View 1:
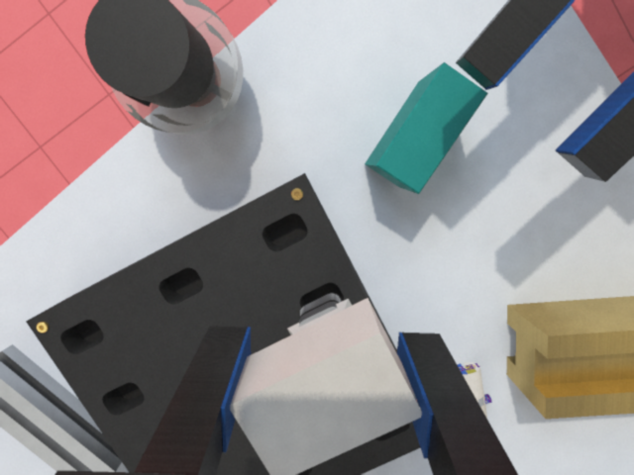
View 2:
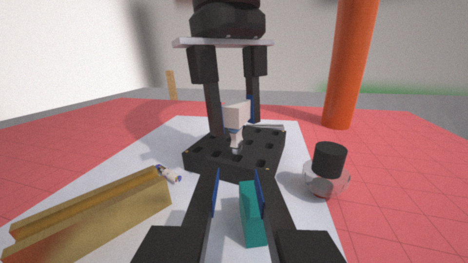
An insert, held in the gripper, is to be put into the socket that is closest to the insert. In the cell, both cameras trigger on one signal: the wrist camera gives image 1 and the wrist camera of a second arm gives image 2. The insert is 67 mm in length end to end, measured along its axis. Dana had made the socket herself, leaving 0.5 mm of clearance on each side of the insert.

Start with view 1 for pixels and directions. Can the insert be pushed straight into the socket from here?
Yes. It's lined up and straight, so slide it straight in.
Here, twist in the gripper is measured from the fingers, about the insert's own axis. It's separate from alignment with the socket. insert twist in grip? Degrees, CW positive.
-29°
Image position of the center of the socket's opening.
(321, 300)
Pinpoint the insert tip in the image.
(322, 310)
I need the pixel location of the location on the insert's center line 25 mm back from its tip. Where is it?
(323, 337)
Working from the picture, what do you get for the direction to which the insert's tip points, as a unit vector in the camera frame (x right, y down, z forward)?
[0.00, -0.19, 0.98]
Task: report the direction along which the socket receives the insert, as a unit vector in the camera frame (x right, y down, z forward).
[0.00, -0.19, 0.98]
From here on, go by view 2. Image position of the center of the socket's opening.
(237, 158)
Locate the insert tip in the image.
(237, 151)
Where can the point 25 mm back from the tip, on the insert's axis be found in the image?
(236, 134)
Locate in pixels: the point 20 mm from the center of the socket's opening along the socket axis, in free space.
(237, 145)
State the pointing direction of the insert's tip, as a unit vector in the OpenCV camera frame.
[0.03, 0.91, 0.41]
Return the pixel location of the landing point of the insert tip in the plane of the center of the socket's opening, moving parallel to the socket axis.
(237, 158)
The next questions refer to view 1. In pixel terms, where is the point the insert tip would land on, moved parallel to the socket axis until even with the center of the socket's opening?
(322, 301)
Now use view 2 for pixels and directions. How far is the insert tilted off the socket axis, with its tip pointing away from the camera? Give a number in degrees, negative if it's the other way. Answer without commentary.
0
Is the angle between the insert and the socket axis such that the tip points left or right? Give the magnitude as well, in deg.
0°
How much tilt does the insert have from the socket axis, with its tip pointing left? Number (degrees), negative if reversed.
0
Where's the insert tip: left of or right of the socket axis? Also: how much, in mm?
0.4 mm left
